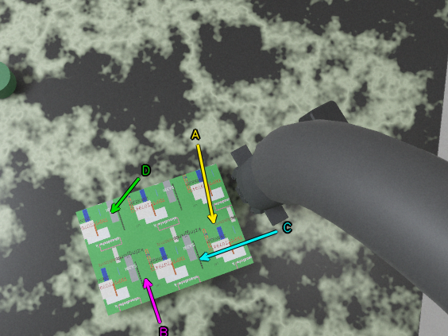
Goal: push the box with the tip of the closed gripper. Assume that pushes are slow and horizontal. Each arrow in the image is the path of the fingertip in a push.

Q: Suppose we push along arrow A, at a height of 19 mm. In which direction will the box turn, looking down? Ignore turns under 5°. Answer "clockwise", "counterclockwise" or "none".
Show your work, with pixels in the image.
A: The push goes from [197, 145] to [213, 221].
In the image, it goes mostly down.
The center of mass is at [163, 237].
The push's line passes right of the center of mass.
Pushing down, right of the center of mass, turns it clockwise.
Answer: clockwise
